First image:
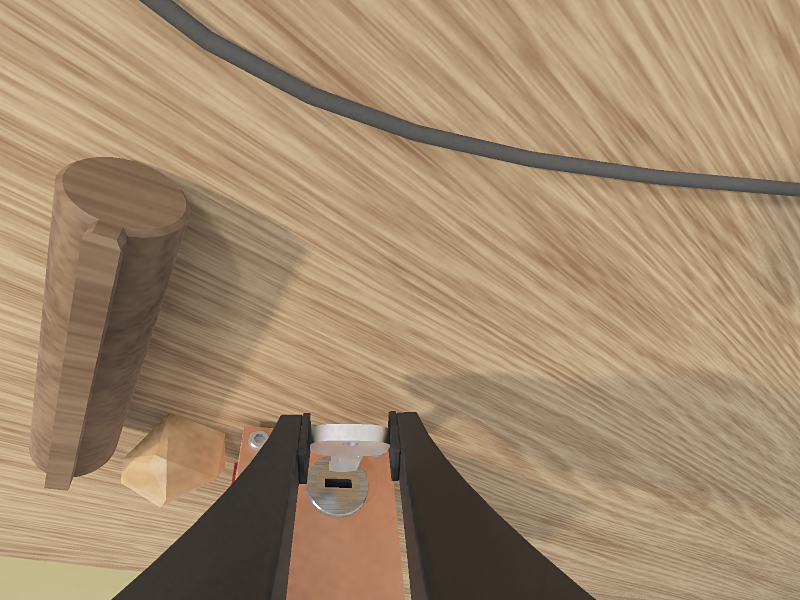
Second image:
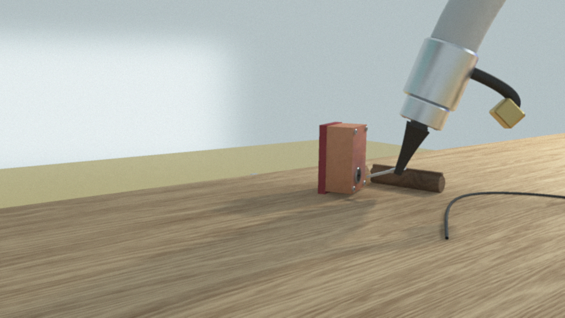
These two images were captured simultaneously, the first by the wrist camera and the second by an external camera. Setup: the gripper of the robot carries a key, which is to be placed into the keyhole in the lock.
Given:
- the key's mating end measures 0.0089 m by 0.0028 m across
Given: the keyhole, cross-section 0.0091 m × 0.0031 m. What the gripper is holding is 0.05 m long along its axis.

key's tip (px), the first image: (341, 467)
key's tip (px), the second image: (366, 176)
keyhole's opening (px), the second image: (358, 175)
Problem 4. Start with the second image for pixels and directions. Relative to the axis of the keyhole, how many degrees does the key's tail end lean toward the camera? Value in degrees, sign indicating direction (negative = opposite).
-6
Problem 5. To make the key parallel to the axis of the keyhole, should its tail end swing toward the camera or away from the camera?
toward
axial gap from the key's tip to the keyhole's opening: 10.0 mm
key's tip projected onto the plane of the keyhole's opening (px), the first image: (335, 481)
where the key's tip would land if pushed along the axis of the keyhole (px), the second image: (359, 175)
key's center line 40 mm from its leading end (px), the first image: (349, 441)
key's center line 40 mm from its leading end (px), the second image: (397, 169)
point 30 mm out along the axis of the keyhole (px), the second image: (381, 178)
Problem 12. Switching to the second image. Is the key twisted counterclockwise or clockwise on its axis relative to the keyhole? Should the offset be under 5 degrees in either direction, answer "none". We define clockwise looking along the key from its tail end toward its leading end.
none
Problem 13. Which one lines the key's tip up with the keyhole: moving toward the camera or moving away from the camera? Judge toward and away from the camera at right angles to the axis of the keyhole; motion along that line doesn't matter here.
toward
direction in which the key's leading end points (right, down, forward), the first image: [-0.15, 0.47, 0.87]
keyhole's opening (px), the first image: (338, 483)
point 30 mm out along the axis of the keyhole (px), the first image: (360, 437)
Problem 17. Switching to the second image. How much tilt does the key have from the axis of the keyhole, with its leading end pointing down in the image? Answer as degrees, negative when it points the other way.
19
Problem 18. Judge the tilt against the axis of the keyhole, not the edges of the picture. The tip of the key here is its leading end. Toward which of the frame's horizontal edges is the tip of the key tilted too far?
Toward the bottom edge
